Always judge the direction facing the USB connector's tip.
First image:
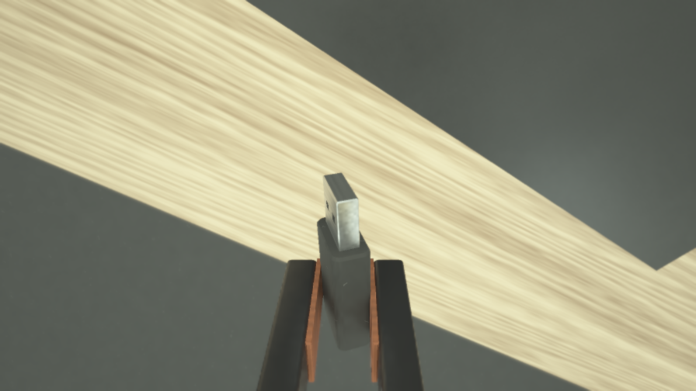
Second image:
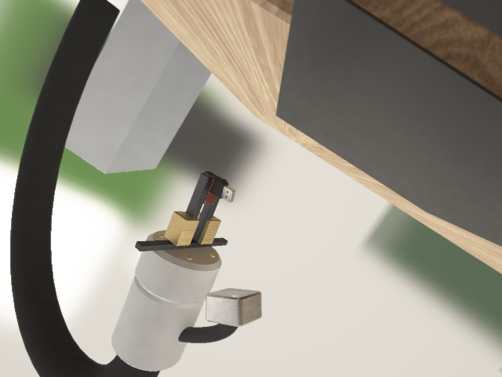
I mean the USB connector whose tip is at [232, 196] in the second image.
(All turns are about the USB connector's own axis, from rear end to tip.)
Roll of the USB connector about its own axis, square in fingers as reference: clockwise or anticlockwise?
Anticlockwise
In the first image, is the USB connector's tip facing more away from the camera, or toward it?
Toward
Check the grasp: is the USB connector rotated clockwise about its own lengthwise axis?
No
